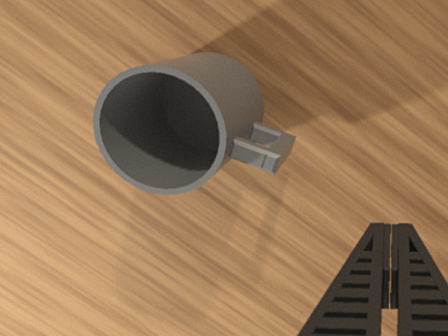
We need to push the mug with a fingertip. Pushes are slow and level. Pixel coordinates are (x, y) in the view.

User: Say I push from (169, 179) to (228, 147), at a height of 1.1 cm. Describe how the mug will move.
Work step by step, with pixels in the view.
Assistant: In the view, it goes mostly right.
The center of mass is at (202, 118). Projected to the push's height, it's at (215, 111).
The push's line passes below the center of mass.
Pushing right, below the center of mass, turns it counterclockwise.
Answer: It slides, and turns counterclockwise by about 25° (seen from above).
